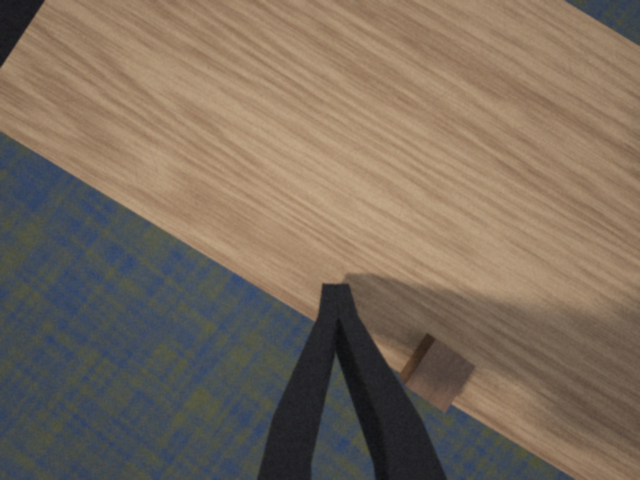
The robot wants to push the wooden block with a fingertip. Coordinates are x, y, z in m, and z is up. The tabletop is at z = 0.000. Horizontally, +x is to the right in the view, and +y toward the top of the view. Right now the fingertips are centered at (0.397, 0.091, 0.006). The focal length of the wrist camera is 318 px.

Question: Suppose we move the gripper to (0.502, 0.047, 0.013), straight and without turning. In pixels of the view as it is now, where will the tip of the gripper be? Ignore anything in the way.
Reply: (564, 400)

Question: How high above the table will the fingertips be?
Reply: 0.013 m

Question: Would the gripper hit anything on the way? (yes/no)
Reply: yes
